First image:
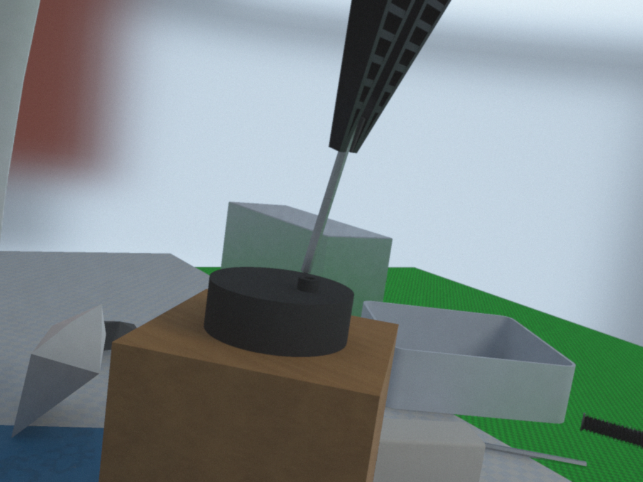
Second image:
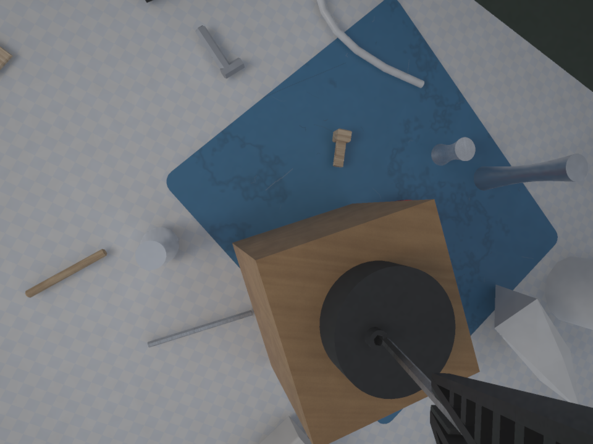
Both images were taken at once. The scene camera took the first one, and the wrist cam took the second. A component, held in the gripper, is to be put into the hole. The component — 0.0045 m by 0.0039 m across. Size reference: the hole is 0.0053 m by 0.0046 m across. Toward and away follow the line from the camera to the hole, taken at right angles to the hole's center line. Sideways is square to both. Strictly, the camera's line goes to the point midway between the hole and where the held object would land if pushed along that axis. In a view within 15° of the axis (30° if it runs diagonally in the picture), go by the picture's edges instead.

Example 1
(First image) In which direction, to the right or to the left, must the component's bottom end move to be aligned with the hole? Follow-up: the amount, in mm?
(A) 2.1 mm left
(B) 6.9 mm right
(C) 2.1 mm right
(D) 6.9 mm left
C

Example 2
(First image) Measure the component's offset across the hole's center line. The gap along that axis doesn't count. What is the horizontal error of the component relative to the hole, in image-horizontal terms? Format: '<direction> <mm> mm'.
left 2.1 mm

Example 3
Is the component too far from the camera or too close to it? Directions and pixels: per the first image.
Too far from the camera, by 1.2 mm.

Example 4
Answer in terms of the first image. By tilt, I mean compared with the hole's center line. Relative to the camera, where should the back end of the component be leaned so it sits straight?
Away from the camera

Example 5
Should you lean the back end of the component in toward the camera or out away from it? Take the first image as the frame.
away

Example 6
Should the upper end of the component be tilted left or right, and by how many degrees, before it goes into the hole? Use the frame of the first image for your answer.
Left, 9 degrees

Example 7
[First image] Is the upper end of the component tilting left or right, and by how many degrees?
Right, 9 degrees

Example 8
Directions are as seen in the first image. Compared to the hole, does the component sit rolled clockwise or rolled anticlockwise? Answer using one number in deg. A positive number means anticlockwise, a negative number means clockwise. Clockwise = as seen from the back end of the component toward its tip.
-20
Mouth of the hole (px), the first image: (309, 278)
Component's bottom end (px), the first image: (305, 271)
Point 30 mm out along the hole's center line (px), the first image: (318, 211)
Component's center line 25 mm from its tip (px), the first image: (322, 219)
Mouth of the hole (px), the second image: (379, 340)
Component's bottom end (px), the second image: (386, 341)
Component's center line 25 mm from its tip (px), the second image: (404, 361)
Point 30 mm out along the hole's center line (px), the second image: (413, 363)
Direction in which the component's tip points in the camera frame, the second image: [-0.08, -0.02, 1.00]
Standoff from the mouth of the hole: 2.3 mm
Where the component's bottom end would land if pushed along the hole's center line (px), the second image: (383, 340)
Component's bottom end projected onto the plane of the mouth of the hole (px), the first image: (304, 276)

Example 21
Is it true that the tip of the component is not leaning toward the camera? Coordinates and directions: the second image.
Yes

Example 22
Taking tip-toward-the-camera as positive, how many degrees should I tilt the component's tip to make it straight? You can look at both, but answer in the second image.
9 degrees
